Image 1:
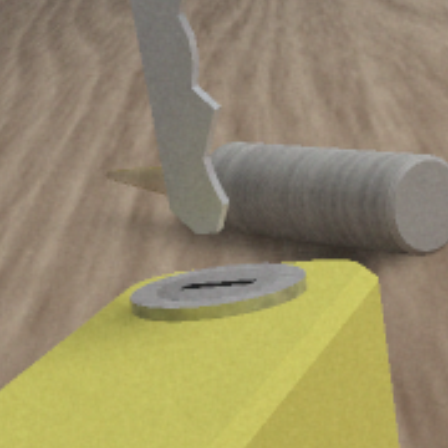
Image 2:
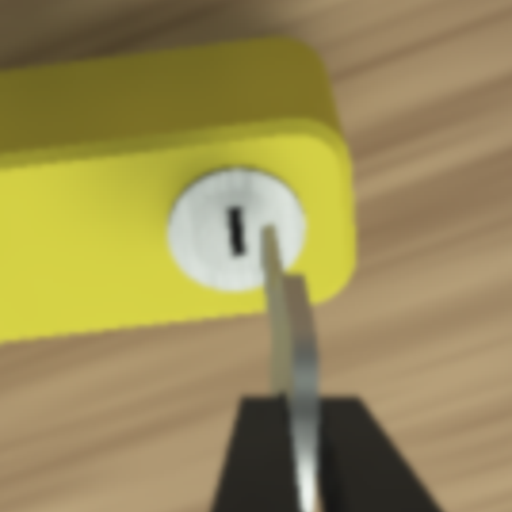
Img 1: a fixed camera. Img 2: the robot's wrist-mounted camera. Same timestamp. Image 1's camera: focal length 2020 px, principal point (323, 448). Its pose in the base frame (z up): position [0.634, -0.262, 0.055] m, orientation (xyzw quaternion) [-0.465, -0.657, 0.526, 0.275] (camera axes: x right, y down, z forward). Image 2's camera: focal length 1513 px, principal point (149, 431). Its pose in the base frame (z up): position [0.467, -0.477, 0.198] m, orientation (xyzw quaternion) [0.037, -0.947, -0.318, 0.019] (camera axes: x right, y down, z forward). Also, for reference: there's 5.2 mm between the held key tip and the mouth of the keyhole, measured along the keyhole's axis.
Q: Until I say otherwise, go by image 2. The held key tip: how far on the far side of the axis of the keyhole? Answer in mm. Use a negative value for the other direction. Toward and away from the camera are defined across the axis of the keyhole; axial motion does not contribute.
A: -1
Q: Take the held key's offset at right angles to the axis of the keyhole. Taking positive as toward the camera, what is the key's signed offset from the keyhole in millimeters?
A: +1 mm
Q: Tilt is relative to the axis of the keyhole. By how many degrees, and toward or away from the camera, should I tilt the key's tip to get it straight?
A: 2 degrees, toward the camera.
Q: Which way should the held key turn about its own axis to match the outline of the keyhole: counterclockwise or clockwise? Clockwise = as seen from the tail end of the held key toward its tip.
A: Counterclockwise
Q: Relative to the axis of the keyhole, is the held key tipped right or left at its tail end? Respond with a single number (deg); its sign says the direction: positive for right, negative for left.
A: 0
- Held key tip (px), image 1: (209, 231)
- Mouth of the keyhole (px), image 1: (217, 284)
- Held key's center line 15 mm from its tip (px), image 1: (185, 98)
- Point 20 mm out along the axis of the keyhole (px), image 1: (191, 104)
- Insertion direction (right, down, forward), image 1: [0.13, 0.95, 0.29]
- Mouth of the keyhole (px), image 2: (236, 232)
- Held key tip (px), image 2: (265, 239)
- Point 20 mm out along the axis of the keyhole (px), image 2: (245, 307)
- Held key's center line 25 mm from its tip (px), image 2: (281, 332)
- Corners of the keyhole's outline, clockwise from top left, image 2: (225, 207), (241, 205), (246, 255), (231, 257)
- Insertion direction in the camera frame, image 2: [-0.01, -0.60, 0.80]
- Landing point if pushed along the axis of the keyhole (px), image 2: (263, 221)
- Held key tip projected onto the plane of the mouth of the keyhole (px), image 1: (216, 277)
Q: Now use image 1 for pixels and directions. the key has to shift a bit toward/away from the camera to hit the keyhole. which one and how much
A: toward, 4 mm
